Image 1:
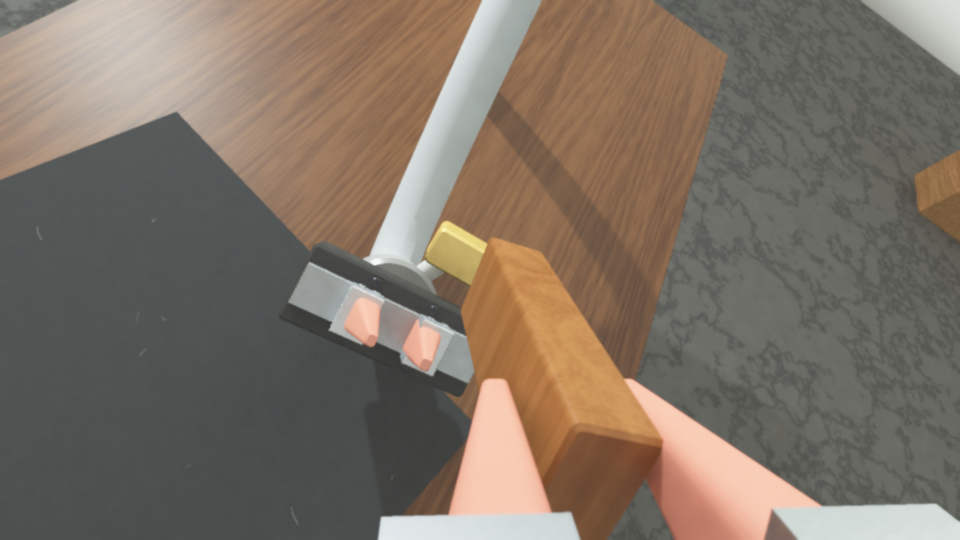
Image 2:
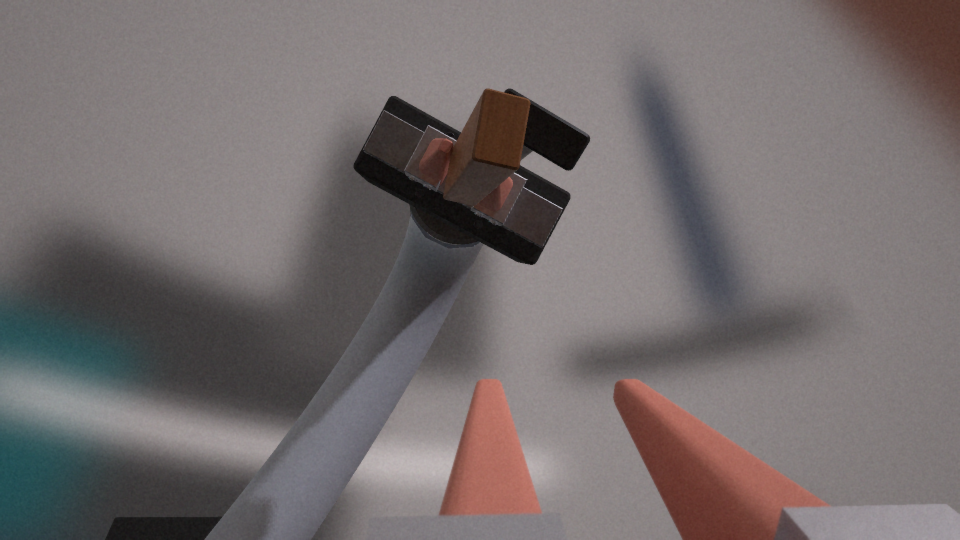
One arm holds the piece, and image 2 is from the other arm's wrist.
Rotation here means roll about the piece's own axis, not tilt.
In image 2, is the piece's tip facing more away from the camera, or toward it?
toward
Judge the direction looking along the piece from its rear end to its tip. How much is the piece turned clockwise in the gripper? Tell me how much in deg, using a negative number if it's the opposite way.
+17
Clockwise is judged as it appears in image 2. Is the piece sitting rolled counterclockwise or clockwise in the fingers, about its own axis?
counterclockwise
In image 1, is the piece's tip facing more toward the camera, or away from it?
away
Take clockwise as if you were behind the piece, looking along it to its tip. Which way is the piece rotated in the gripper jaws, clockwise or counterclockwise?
clockwise
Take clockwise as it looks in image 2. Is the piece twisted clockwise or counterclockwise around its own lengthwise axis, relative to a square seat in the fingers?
counterclockwise
